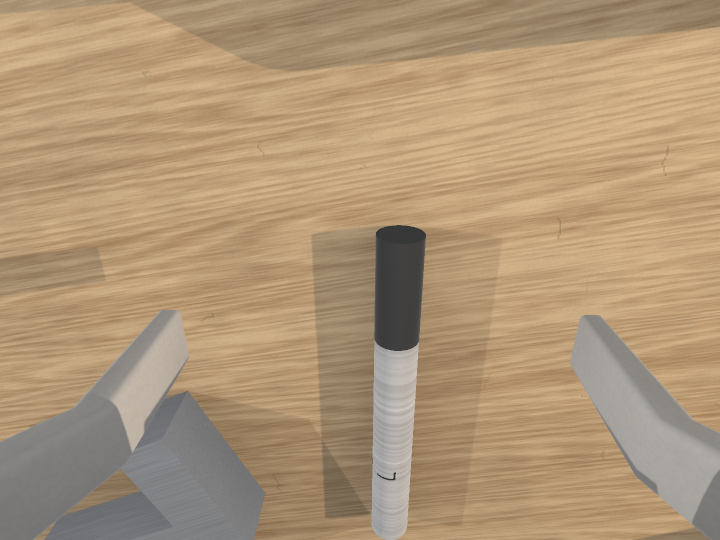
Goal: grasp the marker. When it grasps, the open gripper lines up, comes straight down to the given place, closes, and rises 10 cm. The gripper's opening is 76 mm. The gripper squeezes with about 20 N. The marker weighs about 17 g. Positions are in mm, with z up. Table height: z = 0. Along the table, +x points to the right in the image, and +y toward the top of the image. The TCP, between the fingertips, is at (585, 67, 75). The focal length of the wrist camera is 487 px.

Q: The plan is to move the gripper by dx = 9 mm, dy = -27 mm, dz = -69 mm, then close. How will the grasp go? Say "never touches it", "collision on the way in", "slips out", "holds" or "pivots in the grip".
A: holds

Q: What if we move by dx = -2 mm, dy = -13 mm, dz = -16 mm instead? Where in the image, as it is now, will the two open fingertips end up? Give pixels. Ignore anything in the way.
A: (206, 343) and (529, 348)

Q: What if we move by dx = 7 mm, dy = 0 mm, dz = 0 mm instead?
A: (217, 336) and (609, 341)

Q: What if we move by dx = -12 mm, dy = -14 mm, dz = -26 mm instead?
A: (183, 321) and (479, 325)

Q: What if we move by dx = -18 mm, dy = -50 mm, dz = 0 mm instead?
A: (143, 505) and (456, 513)

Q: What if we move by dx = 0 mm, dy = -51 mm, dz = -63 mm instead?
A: (270, 355) and (483, 358)

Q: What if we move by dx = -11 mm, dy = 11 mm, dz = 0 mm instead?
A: (119, 287) and (525, 291)

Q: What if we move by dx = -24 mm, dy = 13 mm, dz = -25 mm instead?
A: (111, 227) and (437, 229)
